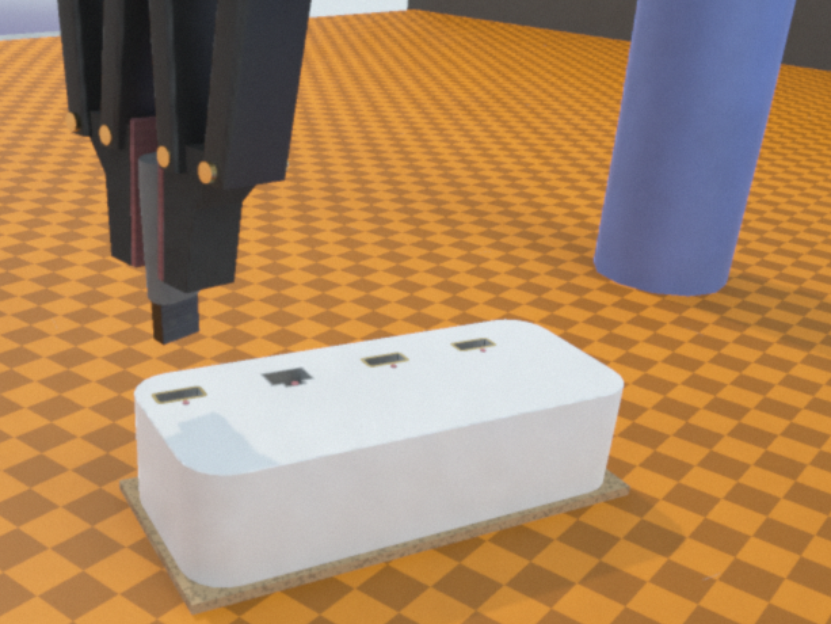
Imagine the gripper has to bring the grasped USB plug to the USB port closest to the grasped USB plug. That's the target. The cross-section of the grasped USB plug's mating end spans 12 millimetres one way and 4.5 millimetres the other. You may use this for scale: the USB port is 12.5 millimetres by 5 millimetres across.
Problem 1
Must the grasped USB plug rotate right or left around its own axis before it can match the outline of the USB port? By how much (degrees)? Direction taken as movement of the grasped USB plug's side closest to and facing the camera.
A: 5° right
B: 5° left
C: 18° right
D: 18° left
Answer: D
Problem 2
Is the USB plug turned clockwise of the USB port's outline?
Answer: No.
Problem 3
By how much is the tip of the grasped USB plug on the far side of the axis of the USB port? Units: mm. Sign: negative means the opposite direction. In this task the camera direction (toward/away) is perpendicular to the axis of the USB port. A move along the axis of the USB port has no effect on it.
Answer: -0.7
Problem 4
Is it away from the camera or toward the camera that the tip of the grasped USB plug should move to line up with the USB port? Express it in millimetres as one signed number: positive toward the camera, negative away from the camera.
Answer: -0.7
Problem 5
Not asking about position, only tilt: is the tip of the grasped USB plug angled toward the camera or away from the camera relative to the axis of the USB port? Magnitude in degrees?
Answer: away, 5°
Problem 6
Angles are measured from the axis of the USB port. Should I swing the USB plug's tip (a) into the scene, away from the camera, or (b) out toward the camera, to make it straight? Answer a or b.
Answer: b
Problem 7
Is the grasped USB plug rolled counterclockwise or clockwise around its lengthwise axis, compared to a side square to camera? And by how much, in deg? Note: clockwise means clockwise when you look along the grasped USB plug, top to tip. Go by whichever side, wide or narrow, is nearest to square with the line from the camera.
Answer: counterclockwise, 35°
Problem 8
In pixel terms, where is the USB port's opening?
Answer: [179, 394]
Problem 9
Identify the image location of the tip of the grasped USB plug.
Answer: [176, 335]
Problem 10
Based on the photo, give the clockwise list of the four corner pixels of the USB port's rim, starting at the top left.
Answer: [154, 394], [197, 387], [204, 395], [160, 402]
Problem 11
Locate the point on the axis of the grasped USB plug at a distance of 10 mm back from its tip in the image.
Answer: [174, 301]
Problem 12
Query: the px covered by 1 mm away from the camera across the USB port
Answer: 1.7
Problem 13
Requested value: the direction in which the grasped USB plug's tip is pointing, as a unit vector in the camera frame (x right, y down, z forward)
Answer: [-0.05, 0.83, 0.56]
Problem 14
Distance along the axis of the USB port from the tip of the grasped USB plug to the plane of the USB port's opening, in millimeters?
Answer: 18.0 mm
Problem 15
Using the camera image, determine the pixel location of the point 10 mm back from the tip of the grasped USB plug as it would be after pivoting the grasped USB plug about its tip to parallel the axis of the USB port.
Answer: [175, 300]
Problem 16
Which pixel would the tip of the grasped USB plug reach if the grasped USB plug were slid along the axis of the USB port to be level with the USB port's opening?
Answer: [178, 396]
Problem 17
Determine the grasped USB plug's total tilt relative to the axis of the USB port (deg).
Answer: 5°
